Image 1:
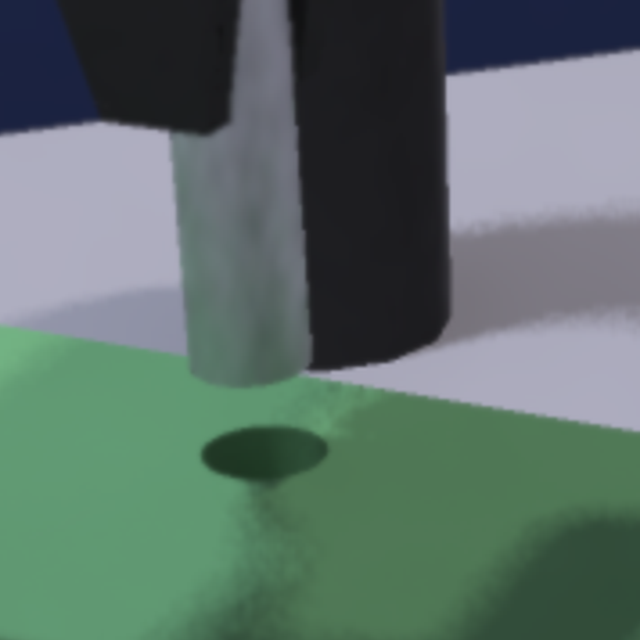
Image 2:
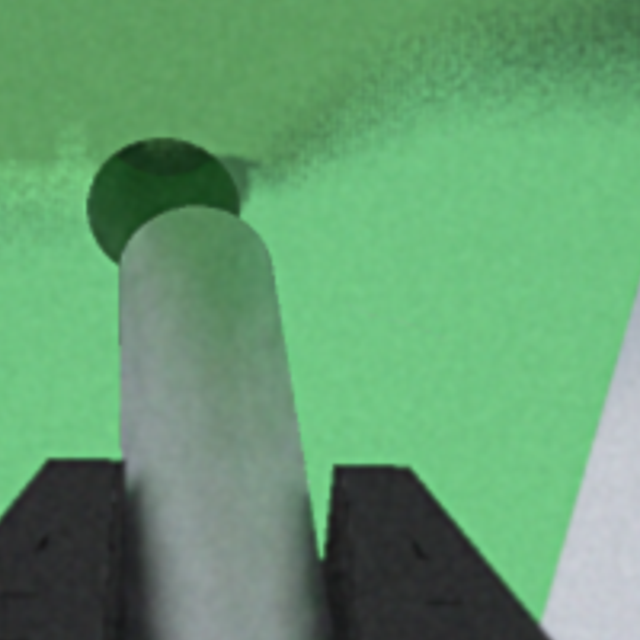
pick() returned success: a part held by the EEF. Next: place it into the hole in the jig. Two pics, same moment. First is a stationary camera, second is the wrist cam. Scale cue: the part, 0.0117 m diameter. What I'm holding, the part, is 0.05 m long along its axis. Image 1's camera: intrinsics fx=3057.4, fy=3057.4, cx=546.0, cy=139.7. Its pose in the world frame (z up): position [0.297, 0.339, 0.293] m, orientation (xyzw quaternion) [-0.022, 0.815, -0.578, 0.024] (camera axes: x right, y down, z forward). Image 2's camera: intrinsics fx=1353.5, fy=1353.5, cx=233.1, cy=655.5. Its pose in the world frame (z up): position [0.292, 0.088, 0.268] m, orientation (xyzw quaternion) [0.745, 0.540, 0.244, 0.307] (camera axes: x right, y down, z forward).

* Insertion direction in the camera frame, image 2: [-0.03, -0.72, 0.69]
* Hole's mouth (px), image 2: (163, 211)
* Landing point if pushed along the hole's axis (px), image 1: (255, 462)
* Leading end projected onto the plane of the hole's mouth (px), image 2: (194, 208)
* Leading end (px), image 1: (250, 361)
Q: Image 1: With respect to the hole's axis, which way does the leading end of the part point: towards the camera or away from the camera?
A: Away
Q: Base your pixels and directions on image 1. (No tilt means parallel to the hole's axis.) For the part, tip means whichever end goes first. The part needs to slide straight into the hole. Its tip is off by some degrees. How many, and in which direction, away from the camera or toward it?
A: 2 degrees, away from the camera.
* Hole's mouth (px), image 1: (264, 452)
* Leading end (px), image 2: (196, 278)
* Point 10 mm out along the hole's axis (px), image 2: (163, 277)
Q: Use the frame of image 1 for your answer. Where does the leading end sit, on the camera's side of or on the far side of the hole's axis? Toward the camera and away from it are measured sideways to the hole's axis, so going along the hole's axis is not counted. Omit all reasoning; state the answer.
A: Camera's side
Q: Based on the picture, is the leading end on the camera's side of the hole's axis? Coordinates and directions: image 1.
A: Yes
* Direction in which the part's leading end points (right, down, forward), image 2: [-0.07, -0.73, 0.68]
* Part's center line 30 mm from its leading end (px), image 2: (219, 544)
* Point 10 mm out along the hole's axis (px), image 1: (259, 357)
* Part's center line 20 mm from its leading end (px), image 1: (235, 166)
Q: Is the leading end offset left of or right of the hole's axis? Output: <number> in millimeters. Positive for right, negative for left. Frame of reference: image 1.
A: -0.9
